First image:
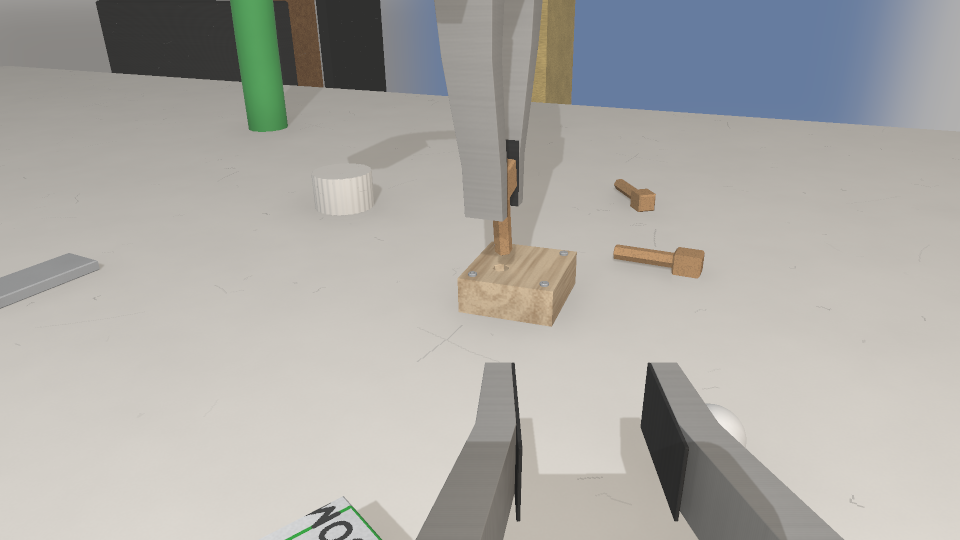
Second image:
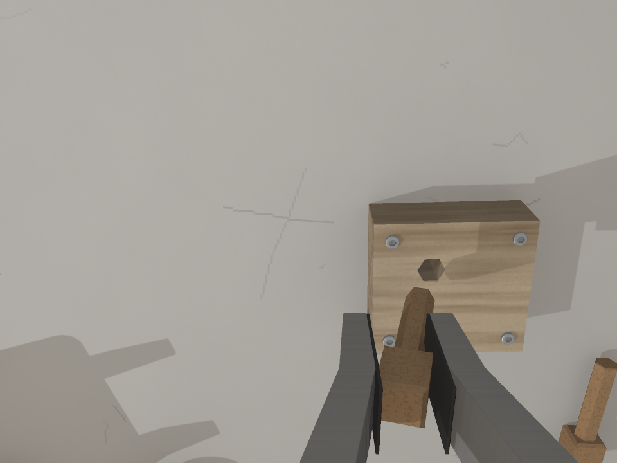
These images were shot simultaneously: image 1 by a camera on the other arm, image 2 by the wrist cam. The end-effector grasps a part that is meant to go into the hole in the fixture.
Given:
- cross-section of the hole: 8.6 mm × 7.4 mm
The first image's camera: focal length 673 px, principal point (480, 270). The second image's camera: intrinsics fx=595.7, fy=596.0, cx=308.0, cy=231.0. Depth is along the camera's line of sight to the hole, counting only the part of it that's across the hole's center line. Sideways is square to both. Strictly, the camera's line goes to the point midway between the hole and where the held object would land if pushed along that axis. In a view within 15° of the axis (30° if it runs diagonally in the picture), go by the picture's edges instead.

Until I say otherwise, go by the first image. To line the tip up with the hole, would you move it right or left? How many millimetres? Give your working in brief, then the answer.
Tip at (503, 250), hole at (501, 267)
Gap along the axis ≈ 11.4 mm
Pushed straight in, it lands at (503, 272)
Its miss has a component of 2.6 px right
Scale that way ≈ 2.08 px/mm
Offset = 2.6 / 2.08 = 1.2 mm
Answer: left, 1.2 mm

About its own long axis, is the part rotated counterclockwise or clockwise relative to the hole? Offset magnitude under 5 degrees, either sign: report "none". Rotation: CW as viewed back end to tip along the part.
none

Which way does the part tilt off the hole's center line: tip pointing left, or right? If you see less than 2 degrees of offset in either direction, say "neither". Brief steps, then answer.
Tip at (503, 250)
10 mm back along its center line: (502, 233)
If it were straight, that would be at (503, 230)
The difference has a component of 1.0 px left
At about 2.17 px/mm, that's 1.0 / 2.17 = 0.5 mm
Its back end leans asin(0.5 / 10) = 3° that way, so its tip points right
Answer: right

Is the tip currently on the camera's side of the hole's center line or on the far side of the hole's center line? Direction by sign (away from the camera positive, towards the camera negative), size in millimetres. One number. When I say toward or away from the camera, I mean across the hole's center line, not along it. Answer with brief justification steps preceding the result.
The first image: tip at (503, 250), hole at (501, 267)
The second image: tip at (420, 298), hole at (431, 270)
Let g be the gap along the axis, d the offset away from the first image's camera, and s the offset to the right in the first image
s ≈ 1.3 mm
In the first image it looks 8.0 mm out along the axis: 0.91 g + 0.41 d = 8.0
In the second image it looks -6.1 mm across the axis (right is positive): 1.0 d - 0.08 s = -6.1
Solving: g = 11.5 mm, d = -6.0 mm
Answer: -6.0

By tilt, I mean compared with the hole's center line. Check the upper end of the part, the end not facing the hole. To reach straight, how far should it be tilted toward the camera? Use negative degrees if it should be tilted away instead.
-15°
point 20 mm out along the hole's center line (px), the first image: (500, 229)
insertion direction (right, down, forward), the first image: [0.01, 0.91, 0.41]
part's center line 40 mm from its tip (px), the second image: (403, 387)
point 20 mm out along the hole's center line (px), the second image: (445, 303)
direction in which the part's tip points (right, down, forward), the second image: [0.26, -0.42, 0.87]
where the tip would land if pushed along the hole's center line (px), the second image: (413, 279)
